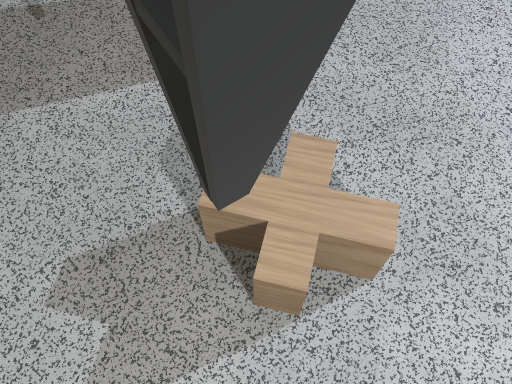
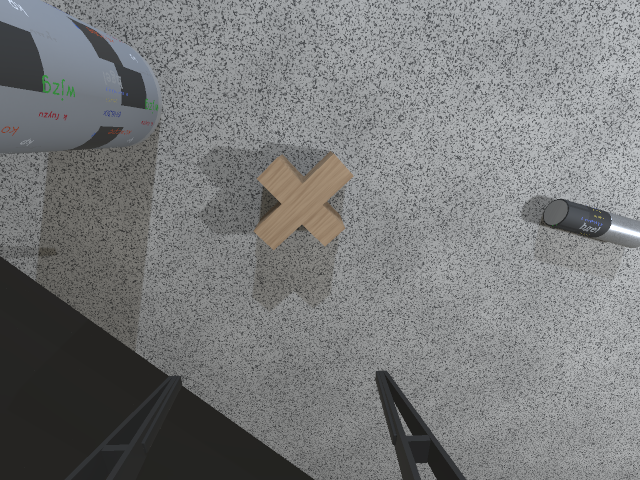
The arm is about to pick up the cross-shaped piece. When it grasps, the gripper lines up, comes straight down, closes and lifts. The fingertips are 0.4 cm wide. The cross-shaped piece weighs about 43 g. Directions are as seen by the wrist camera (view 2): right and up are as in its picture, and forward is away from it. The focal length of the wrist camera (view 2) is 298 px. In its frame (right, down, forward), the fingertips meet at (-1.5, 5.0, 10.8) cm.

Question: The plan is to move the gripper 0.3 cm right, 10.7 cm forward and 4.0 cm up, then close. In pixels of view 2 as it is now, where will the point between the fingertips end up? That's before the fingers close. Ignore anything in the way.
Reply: (304, 254)

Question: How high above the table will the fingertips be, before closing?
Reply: 2.0 cm

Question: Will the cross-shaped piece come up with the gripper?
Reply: No.
